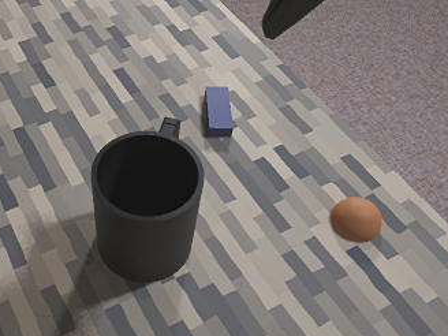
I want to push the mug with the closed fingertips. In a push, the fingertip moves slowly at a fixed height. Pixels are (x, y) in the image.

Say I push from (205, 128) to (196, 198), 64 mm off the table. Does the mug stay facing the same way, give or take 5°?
No.

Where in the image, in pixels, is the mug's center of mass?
(148, 206)
